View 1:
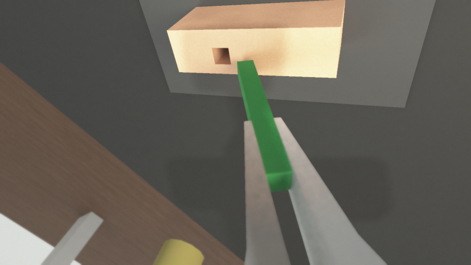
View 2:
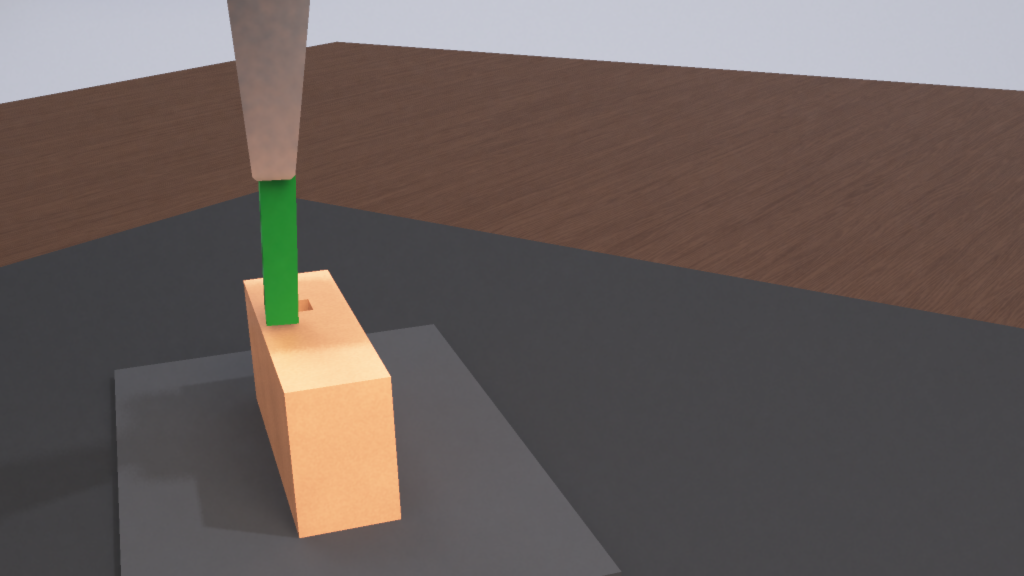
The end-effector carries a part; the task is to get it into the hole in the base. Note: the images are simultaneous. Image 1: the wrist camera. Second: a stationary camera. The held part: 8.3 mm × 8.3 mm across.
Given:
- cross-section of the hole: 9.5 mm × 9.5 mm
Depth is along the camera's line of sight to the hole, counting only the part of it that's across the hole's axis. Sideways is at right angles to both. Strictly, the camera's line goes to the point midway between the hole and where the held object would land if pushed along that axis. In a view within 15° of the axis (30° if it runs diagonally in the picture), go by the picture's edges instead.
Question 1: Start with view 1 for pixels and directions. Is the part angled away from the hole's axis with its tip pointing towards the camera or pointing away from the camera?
away
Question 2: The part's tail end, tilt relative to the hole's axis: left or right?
right
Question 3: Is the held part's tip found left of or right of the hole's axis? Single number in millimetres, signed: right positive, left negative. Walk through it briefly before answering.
Tip at x=245, y=67, hole at x=221, y=56
Gap along the axis ≈ 2.9 mm
Pushed straight in, it lands at x=246, y=65
Its miss has a component of 25.8 px right
Scale that way ≈ 1.91 px/mm
Offset = 25.8 / 1.91 = 13.5 mm
Answer: 13.5
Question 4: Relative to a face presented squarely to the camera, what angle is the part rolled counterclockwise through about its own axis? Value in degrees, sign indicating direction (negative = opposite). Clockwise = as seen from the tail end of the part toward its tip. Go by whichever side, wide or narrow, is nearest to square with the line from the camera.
-12
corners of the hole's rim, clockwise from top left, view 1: x=211, y=47, x=228, y=47, x=231, y=64, x=215, y=64
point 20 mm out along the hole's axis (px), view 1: x=206, y=75
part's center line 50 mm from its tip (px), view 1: x=261, y=125
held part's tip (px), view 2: x=281, y=315
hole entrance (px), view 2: x=293, y=306
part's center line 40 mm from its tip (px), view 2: x=277, y=195
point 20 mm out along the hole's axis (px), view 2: x=286, y=236
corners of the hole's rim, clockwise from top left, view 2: x=273, y=303, x=308, y=299, x=313, y=309, x=278, y=314
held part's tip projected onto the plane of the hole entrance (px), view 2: x=282, y=325
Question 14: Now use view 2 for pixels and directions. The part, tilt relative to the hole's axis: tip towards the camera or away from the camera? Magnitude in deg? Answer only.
away, 25°
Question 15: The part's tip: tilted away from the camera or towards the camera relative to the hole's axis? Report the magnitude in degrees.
away, 25°
